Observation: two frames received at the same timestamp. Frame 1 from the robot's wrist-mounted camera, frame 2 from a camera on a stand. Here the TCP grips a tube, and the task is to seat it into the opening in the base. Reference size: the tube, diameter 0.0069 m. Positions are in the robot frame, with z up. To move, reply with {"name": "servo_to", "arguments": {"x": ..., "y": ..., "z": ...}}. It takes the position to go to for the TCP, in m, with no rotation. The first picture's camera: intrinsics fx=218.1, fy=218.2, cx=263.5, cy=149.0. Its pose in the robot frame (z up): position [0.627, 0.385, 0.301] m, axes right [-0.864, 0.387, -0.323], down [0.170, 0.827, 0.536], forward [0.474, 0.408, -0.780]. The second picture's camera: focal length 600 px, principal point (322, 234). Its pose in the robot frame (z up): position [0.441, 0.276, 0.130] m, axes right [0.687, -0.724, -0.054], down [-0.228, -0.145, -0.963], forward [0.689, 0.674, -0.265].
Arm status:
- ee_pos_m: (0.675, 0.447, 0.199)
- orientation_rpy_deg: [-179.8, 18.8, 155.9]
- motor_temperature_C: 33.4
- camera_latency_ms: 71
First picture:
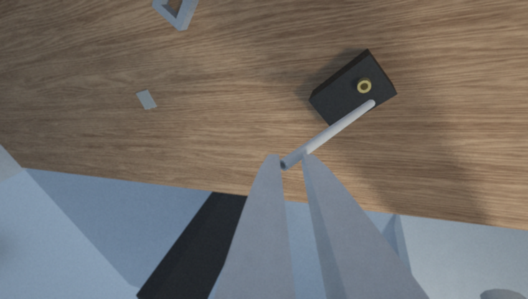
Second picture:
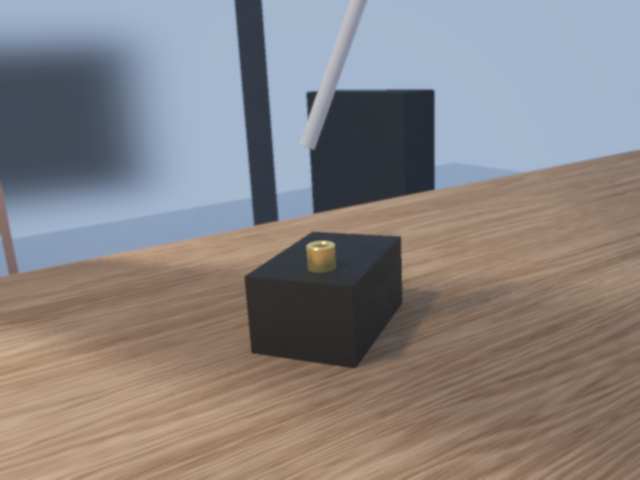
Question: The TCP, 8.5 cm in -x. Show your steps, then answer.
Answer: Now at (0.675, 0.447, 0.199)
Move by (-0.085, 0.000, 0.000)
x: 0.675 - 0.085 = 0.590
y: 0.447 + 0.000 = 0.447
z: 0.199 + 0.000 = 0.199
=> {"name": "servo_to", "arguments": {"x": 0.590, "y": 0.447, "z": 0.199}}

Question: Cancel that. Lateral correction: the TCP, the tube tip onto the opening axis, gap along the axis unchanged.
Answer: {"name": "servo_to", "arguments": {"x": 0.679, "y": 0.446, "z": 0.199}}
